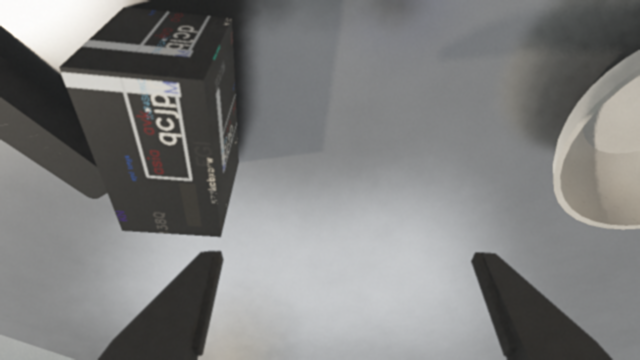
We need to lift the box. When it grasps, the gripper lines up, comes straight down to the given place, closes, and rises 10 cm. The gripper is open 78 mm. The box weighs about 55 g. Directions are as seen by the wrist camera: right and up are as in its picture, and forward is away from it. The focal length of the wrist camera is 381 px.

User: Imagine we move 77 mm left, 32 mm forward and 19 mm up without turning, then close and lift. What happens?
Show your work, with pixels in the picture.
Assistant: Open fingertips: (47, 190) and (245, 192)
Their height above the table: 65 mm
Way in: clear.
Between the pads: nothing. They close 9 mm short of it.
Answer: The fingers miss it, and close on air.

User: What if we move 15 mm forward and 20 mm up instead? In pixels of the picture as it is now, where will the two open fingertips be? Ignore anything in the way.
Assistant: (234, 189) and (454, 191)

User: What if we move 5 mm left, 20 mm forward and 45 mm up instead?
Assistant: (222, 119) and (435, 121)

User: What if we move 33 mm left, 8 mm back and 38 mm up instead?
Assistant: (100, 129) and (369, 131)

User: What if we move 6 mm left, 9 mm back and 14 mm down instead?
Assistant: (193, 308) and (462, 310)

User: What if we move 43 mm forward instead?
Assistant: (248, 234) and (432, 235)

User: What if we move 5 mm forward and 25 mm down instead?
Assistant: (227, 327) and (465, 328)

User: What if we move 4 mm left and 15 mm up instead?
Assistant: (211, 205) and (460, 206)
